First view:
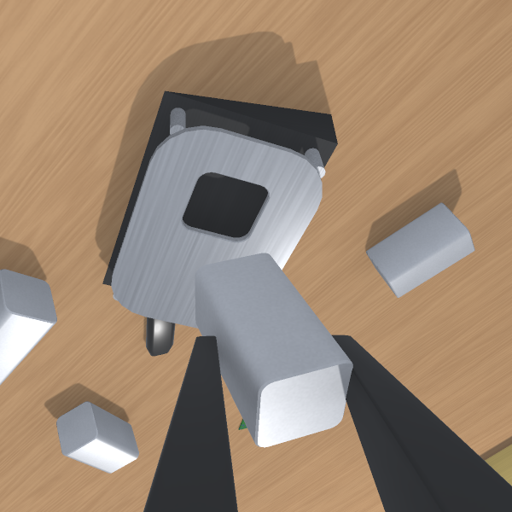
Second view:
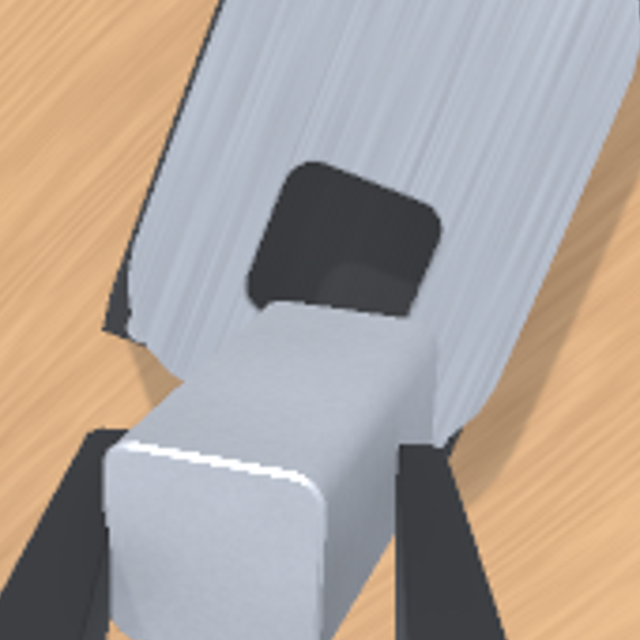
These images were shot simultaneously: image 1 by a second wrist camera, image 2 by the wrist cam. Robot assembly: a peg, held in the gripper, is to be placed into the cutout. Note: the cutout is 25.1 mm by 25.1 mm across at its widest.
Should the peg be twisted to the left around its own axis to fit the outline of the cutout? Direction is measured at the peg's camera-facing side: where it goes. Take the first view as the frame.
no
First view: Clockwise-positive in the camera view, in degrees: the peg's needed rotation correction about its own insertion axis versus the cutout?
18.6°
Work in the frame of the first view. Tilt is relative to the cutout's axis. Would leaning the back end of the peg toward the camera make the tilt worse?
Yes
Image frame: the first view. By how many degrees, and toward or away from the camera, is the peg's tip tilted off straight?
3.9 degrees, away from the camera.
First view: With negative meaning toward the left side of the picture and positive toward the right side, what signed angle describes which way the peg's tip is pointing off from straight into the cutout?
-18.0°
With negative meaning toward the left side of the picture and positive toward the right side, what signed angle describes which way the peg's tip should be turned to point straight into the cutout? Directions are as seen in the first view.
+18.0°
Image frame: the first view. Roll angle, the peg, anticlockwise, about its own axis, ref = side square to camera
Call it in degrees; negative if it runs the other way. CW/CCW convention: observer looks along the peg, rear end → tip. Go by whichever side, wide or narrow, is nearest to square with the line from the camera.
-25.3
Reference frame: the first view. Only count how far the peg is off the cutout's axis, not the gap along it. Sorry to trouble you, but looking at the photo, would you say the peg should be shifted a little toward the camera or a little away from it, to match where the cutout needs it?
away
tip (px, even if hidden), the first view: (232, 290)
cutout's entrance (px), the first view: (224, 209)
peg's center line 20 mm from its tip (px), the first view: (262, 338)
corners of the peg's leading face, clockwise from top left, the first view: (195, 267), (270, 251), (266, 311), (196, 327)
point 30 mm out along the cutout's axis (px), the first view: (229, 268)
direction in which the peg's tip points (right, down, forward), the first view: [-0.30, -0.54, 0.78]
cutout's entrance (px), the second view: (343, 260)
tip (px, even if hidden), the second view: (345, 395)
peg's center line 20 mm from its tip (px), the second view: (289, 465)
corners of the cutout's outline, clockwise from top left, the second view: (295, 152), (452, 214), (389, 364), (235, 305)
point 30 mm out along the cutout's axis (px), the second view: (344, 310)
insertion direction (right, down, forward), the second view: [0.02, -0.32, 0.95]
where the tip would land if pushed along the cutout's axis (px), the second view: (343, 301)
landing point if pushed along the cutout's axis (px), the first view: (224, 193)
